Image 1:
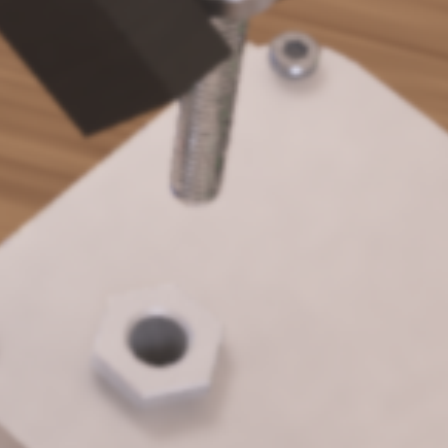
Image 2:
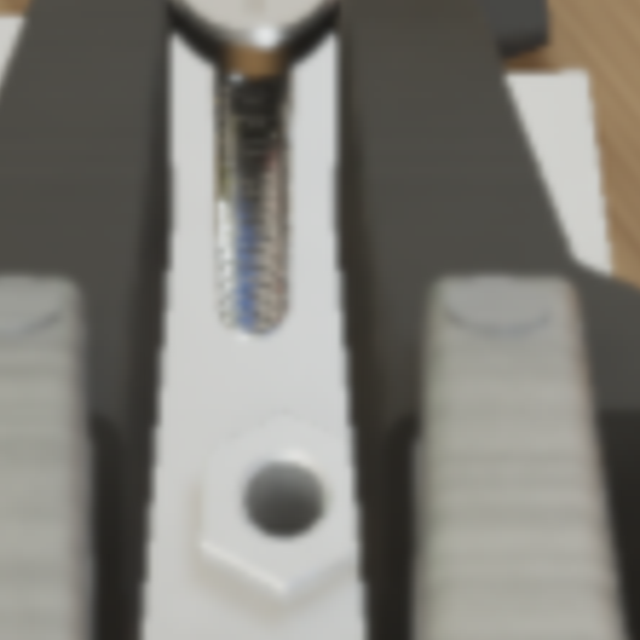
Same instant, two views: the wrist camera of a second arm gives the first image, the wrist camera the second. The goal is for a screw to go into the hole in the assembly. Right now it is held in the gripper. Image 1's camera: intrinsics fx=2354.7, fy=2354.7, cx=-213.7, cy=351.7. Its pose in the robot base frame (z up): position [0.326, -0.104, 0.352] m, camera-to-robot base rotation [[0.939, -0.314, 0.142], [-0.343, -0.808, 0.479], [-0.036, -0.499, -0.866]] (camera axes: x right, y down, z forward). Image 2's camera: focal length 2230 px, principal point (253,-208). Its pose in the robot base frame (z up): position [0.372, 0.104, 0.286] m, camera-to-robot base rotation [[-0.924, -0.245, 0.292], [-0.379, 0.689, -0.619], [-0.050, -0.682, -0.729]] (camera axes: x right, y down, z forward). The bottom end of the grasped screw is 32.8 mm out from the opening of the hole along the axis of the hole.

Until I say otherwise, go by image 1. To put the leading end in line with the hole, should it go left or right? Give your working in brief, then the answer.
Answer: Leading end at (195,186), hole at (159,338)
Gap along the axis ≈ 32.8 mm
Pushed straight in, it lands at (165,332)
Its miss has a component of 5.0 px right
Scale that way ≈ 8.11 px/mm
Offset = 5.0 / 8.11 = 0.6 mm
=> left
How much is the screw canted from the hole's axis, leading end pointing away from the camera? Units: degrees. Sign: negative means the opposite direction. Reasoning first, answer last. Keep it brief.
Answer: Leading end at (195,186)
30 mm back along its center line: (218,28)
If it were straight, that would be at (229,21)
The difference has a component of 9.2 px closer to the camera
At about 7.81 px/mm, that's 9.2 / 7.81 = 1.2 mm
Its rear end leans asin(1.2 / 30) = 2° that way, so its leading end points farther from the camera
=> 2
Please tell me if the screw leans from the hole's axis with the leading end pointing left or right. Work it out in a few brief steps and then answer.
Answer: Leading end at (195,186)
30 mm back along its center line: (218,28)
If it were straight, that would be at (229,21)
The difference has a component of 9.0 px left
At about 9.95 px/mm, that's 9.0 / 9.95 = 0.9 mm
Its rear end leans asin(0.9 / 30) = 2° that way, so its leading end points right
=> right
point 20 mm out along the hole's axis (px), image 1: (176,252)
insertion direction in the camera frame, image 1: [0.04, 0.50, 0.87]
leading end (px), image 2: (253,308)
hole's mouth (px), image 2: (284,495)
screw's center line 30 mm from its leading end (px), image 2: (253,87)
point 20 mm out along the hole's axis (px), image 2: (274,387)
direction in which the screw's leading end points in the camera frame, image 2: [0.00, 0.68, 0.73]
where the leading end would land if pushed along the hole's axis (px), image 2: (271,495)
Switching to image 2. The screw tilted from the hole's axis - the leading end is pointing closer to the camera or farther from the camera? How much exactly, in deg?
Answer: 0°
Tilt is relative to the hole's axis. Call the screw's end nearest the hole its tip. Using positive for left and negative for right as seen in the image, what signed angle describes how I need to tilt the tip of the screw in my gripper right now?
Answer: -3°
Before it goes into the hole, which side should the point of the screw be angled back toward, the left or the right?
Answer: It should be angled back toward the right.
